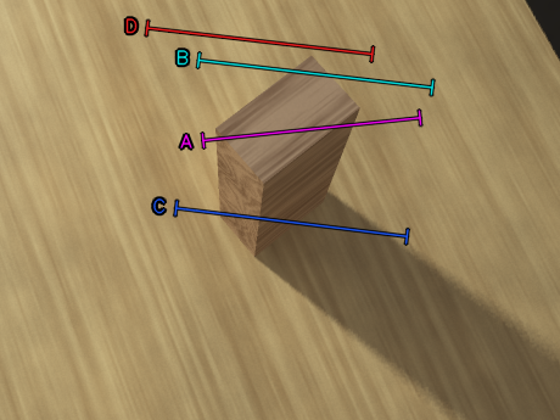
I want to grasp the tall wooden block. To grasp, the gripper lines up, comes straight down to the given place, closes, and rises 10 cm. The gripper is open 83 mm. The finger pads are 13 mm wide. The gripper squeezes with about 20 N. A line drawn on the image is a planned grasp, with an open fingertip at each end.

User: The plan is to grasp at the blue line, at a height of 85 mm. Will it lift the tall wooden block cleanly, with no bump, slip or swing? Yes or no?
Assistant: No
